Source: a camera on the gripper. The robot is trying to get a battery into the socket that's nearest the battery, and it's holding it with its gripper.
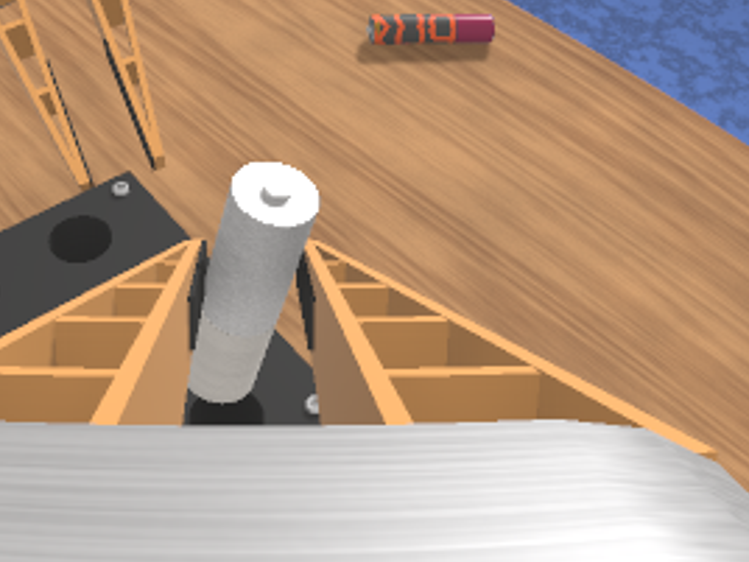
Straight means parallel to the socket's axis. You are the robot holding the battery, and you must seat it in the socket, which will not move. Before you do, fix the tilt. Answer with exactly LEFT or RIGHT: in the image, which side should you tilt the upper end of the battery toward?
LEFT
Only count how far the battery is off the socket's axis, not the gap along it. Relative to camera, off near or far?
Far
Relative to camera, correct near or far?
Near
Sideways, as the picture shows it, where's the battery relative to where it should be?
Too far left
